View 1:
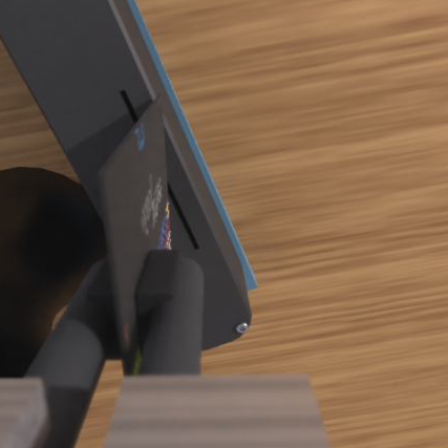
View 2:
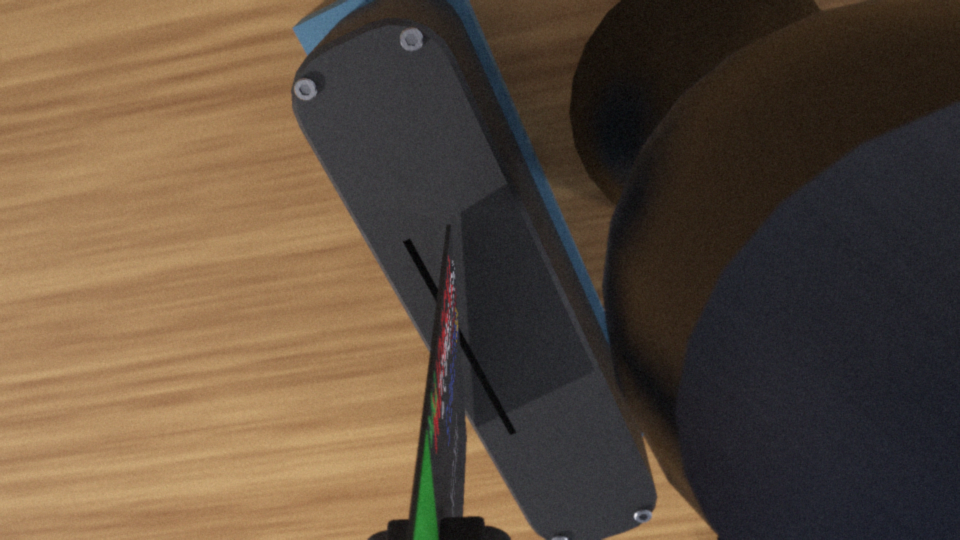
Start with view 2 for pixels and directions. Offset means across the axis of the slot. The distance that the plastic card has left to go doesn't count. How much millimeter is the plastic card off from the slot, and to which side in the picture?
1.3 mm to the left

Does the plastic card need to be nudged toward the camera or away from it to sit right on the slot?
Away from it

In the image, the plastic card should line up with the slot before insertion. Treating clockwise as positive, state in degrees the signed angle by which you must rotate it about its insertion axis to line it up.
-21.6°

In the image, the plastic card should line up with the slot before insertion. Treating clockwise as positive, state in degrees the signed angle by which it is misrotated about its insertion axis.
+21.6°

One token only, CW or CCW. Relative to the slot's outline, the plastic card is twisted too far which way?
CW
